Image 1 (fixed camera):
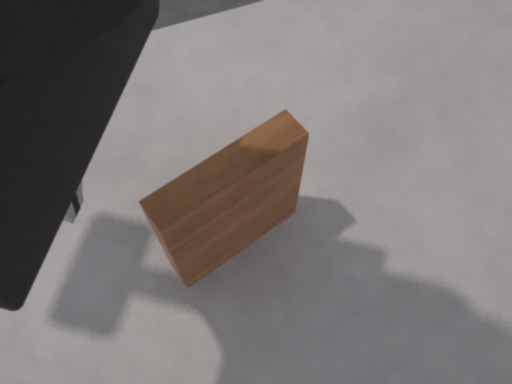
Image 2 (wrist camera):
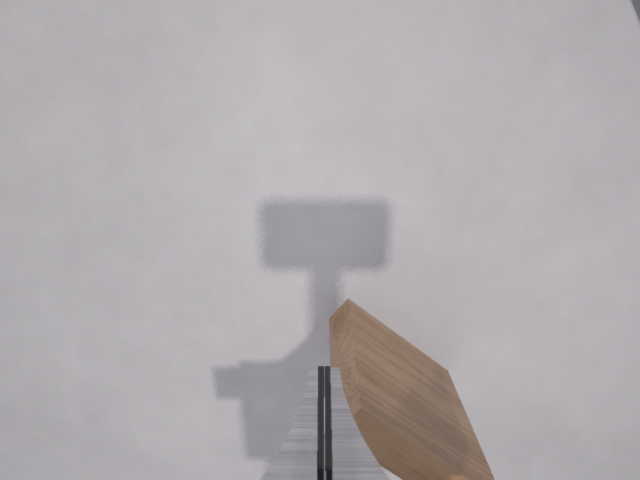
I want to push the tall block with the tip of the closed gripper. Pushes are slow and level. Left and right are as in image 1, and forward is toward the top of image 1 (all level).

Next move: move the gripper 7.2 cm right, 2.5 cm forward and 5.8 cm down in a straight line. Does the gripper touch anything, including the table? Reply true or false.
true
